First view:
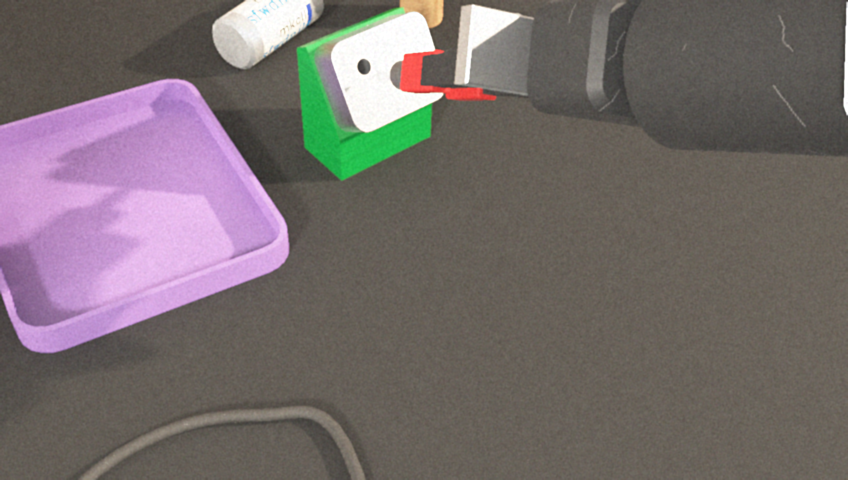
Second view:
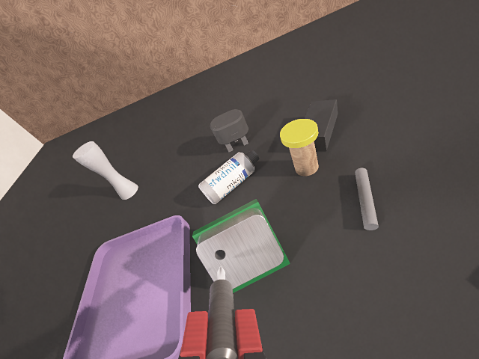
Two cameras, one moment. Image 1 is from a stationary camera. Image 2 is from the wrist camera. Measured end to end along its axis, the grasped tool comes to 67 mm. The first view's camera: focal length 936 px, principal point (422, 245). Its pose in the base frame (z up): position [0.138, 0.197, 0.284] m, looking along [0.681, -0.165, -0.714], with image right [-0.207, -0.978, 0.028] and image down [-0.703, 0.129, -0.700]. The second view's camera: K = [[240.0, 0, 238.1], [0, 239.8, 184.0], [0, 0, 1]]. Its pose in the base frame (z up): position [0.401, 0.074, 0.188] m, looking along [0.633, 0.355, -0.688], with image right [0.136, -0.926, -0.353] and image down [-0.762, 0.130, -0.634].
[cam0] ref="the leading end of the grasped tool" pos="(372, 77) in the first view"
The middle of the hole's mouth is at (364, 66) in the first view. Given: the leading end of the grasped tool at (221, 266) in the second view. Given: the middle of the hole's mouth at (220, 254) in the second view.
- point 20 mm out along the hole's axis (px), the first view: (389, 64)
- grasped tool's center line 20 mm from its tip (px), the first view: (398, 75)
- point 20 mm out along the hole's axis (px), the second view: (220, 271)
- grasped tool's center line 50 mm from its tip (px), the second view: (221, 329)
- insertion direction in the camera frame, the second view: [-0.08, -0.20, 0.98]
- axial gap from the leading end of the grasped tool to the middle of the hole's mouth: 6.7 mm
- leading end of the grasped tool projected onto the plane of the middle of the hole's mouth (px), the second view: (221, 261)
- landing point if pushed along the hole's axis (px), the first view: (364, 77)
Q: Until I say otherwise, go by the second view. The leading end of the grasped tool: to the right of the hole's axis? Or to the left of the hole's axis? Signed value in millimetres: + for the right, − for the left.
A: 0.5
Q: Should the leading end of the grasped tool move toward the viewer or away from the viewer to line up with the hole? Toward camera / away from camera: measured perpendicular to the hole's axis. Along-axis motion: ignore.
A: toward
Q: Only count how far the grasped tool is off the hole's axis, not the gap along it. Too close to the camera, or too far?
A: Too far.
